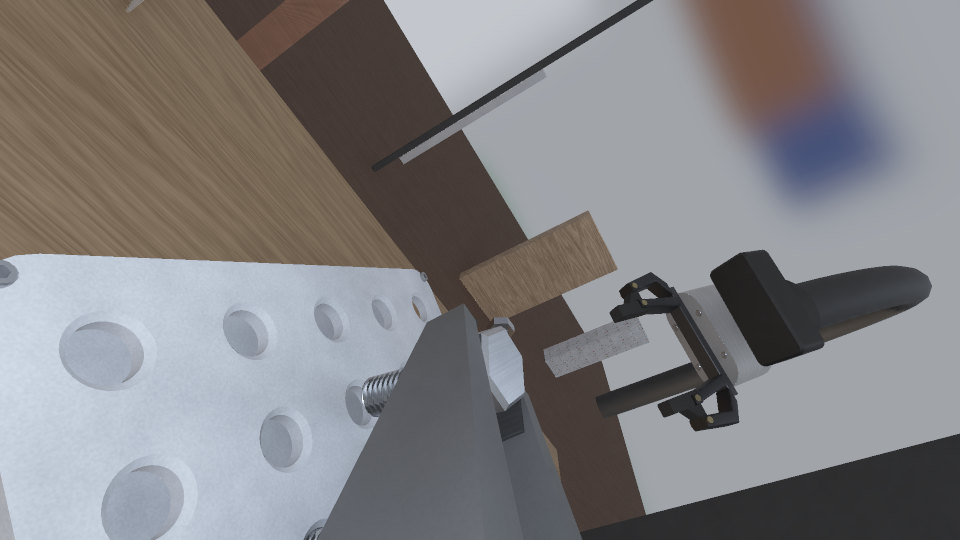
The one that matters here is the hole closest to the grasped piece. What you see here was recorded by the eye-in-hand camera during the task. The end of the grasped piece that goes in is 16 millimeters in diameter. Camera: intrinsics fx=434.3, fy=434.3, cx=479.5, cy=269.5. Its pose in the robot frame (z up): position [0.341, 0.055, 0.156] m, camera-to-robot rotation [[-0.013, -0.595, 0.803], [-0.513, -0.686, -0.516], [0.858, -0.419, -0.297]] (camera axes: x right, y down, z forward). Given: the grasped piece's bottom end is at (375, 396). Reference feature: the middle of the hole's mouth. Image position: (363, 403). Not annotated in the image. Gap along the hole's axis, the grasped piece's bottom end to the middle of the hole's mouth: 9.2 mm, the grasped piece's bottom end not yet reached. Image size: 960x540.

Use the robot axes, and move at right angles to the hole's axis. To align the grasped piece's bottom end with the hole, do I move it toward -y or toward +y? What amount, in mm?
-y, 3.0 mm

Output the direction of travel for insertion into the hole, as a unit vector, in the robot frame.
[0.00, 0.00, -1.00]

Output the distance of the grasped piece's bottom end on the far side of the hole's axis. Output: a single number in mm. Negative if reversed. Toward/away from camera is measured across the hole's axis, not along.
-3.7

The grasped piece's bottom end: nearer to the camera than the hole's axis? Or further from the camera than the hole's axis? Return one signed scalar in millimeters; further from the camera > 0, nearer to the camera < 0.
-3.7

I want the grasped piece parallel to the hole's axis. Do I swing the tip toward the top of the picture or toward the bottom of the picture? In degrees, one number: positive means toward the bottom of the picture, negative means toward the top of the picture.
+7

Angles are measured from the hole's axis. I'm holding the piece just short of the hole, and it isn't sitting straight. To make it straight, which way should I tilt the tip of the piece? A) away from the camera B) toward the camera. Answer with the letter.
B

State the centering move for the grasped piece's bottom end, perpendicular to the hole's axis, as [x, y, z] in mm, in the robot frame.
[2.2, -3.0, 0.0]

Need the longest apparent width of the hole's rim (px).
41 px

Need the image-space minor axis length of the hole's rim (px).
26 px

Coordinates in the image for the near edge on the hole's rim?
(350, 409)

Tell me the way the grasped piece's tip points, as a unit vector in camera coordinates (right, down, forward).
[-0.83, 0.31, 0.46]

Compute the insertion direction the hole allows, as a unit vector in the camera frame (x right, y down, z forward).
[-0.86, 0.42, 0.30]

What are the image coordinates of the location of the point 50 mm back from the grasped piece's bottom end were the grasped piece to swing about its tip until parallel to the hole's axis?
(486, 349)

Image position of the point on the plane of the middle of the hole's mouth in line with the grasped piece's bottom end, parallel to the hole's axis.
(357, 404)

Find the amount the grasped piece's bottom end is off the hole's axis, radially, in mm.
3.7 mm
